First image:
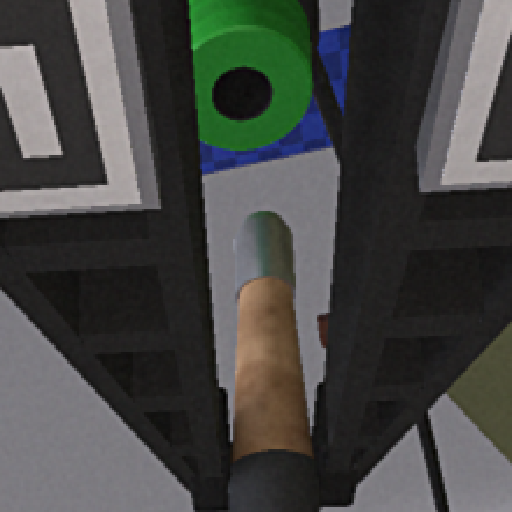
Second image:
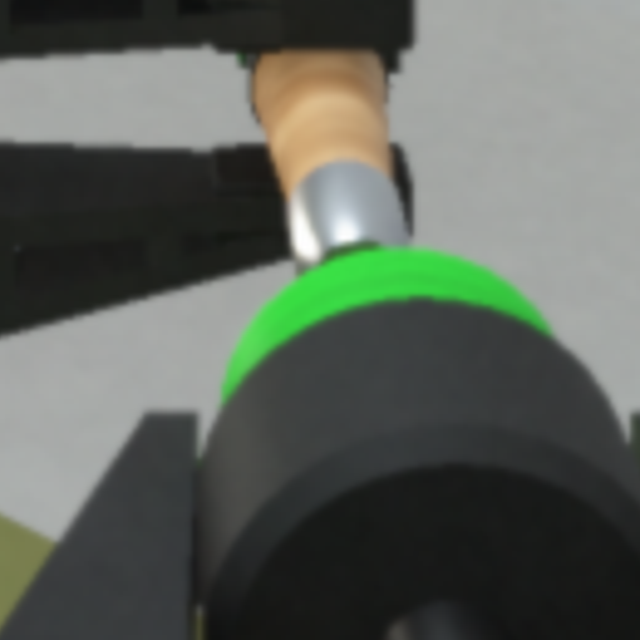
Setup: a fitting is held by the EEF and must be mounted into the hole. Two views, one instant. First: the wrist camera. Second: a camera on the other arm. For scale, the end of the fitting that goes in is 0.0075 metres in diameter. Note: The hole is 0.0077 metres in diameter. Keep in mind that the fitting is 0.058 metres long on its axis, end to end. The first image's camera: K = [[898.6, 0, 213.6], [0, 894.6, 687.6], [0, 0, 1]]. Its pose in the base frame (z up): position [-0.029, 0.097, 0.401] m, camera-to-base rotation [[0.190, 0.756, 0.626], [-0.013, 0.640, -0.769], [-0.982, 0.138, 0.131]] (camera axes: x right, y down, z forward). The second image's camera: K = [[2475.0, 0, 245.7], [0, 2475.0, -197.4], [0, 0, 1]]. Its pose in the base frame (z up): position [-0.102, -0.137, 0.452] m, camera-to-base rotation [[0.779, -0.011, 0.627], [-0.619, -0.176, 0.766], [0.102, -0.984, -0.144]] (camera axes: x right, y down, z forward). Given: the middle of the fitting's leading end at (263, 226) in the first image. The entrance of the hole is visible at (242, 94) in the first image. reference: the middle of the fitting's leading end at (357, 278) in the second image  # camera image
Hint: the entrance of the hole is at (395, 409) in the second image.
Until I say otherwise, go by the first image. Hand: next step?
Move the fitting 2.1 mm left. Then slide it straight in.
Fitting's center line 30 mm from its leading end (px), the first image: (271, 436)
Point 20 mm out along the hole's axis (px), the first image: (246, 219)
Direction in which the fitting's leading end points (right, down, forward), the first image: [-0.02, -0.97, 0.25]
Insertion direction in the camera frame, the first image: [-0.02, -0.97, 0.25]
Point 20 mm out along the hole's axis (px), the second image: (363, 256)
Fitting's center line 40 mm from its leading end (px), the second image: (314, 64)
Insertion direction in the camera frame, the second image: [0.04, 0.23, -0.97]
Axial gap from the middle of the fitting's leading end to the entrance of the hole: 21.4 mm
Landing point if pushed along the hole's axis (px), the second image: (390, 444)
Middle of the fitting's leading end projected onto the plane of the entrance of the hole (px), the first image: (257, 92)
